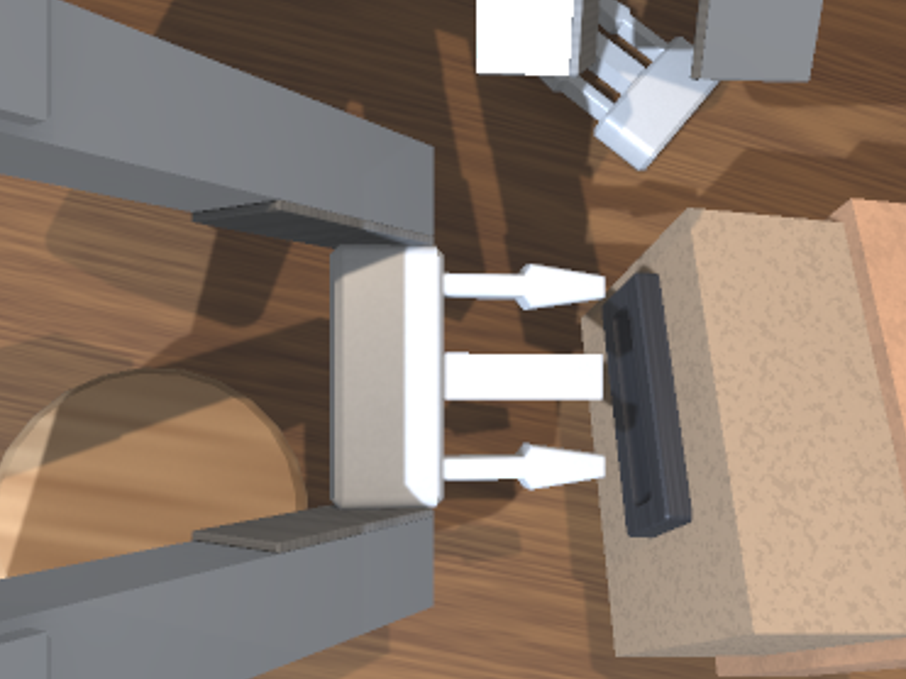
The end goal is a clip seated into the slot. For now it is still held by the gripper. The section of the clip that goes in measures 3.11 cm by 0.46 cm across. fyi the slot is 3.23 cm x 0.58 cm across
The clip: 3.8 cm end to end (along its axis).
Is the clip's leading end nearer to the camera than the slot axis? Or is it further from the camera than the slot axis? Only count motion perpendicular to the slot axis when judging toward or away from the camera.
nearer

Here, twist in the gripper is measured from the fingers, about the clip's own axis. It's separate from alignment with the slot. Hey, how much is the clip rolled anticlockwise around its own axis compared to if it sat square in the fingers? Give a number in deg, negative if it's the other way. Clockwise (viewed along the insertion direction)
0

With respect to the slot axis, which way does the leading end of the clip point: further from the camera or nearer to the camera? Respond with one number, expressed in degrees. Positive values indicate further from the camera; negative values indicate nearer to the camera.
-1

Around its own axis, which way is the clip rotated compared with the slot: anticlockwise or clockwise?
clockwise

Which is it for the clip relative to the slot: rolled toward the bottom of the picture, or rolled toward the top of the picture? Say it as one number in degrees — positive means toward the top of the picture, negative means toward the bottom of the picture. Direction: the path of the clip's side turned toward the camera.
-21

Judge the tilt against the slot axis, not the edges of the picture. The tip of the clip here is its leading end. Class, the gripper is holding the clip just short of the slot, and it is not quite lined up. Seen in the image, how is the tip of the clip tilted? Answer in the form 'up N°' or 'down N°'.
up 3°

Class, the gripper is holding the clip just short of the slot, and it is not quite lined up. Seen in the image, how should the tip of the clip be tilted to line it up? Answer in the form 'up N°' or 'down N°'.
down 3°

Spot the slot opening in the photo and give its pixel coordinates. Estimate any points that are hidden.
x=630, y=403

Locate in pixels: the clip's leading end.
x=598, y=376

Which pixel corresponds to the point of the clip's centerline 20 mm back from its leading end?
x=460, y=376

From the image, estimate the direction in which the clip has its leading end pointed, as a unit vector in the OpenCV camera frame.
[0.99, 0.00, 0.17]

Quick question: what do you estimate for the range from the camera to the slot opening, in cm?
14.9 cm

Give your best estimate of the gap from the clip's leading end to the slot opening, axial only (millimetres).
11.6 mm

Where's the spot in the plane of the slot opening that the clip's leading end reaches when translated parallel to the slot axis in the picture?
x=673, y=381

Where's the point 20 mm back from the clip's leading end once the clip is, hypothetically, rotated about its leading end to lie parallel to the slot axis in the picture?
x=460, y=368
